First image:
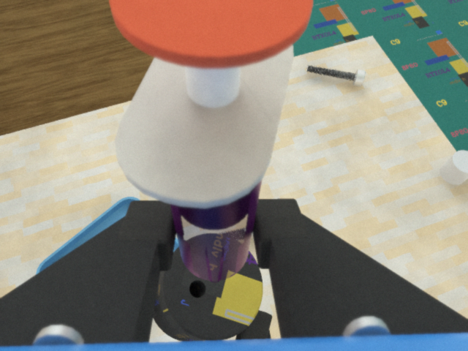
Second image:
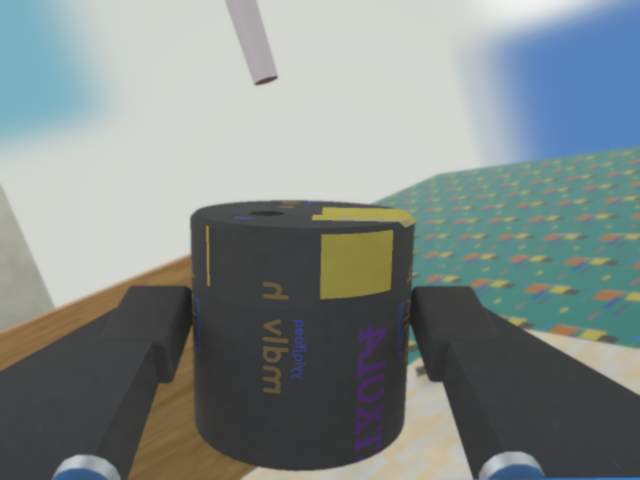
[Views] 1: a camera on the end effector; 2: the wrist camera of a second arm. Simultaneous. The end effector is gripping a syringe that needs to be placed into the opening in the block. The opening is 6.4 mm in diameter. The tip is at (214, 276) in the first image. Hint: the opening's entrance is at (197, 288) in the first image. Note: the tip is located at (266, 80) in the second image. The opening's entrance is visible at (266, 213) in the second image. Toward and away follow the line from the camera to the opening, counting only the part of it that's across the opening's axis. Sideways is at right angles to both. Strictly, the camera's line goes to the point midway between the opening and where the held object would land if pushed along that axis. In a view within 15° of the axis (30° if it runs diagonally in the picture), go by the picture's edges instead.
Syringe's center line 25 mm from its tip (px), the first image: (214, 246)
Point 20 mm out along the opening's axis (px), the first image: (212, 280)
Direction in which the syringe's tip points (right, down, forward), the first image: [-0.03, 0.55, 0.84]
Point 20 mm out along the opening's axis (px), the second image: (267, 94)
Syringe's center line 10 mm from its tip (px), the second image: (247, 22)
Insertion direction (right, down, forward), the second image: [-0.02, 0.98, 0.17]
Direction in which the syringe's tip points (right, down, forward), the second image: [0.30, 0.95, 0.09]
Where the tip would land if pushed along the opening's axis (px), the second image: (265, 212)
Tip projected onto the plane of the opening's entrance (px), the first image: (197, 285)
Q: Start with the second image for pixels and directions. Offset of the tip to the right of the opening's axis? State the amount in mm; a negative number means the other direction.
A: -0.2
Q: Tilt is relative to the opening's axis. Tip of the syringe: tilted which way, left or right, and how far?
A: 18.1° to the right
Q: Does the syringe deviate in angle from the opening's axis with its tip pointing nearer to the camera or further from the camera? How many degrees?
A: Nearer, 6.2°
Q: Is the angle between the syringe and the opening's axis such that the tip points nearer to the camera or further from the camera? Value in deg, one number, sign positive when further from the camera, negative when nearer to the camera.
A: -6.2
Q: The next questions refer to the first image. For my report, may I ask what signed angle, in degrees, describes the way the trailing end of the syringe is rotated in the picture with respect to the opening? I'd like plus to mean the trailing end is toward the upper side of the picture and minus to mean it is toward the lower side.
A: +15.9°
